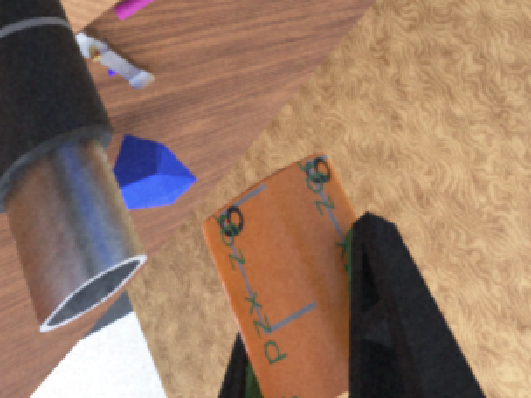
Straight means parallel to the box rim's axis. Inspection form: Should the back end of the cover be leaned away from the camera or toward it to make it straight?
The back end should be leaned 5° toward the camera.
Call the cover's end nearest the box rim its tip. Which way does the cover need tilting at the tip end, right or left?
Left
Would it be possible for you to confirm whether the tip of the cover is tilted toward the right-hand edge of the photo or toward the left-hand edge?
It is tilted toward the right-hand edge.
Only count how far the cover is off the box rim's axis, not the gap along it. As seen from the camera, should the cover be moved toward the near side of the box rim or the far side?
far
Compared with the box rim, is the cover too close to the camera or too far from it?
Too close
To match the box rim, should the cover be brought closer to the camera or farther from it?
Farther
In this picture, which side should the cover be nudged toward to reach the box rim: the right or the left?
It should be nudged toward the left.
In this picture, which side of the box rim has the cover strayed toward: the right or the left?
It has strayed toward the right.
